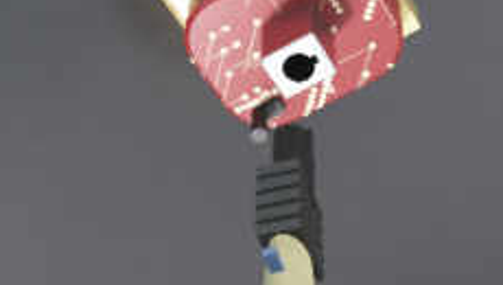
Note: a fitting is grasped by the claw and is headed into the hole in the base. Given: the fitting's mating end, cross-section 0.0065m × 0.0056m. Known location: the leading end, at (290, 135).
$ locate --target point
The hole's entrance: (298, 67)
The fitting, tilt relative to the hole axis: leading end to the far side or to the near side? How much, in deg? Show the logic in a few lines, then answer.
If it were straight, the fitting would be seen about 34° from end-on
It's seen about 45° from end-on
Its back end leans 45 - 34 = 11° to the far side, so its leading end points to the near side
So: 11 degrees to the near side
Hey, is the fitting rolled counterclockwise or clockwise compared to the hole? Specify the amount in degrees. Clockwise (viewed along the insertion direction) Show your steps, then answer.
Across its leading end, its midline runs from (270, 139) to (309, 131)
Matched to the hole, that would run from (272, 143) to (307, 128)
So it's rolled about 15° clockwise
So: 15 degrees clockwise
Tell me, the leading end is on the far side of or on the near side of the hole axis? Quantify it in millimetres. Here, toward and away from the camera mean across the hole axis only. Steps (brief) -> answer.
Leading end at (290, 135), hole at (298, 67)
Gap along the axis ≈ 23.8 mm
Pushed straight in, it lands at (290, 57)
Its miss has a component of 10.9 px to the near side
Scale that way ≈ 5.12 px/mm
Offset = 10.9 / 5.12 = 2.1 mm
So: 2.1 mm to the near side
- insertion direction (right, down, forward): [0.00, -0.69, 0.72]
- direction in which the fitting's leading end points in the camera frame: [0.00, -0.82, 0.57]
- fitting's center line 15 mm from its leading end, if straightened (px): (290, 193)
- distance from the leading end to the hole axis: 2.6 mm
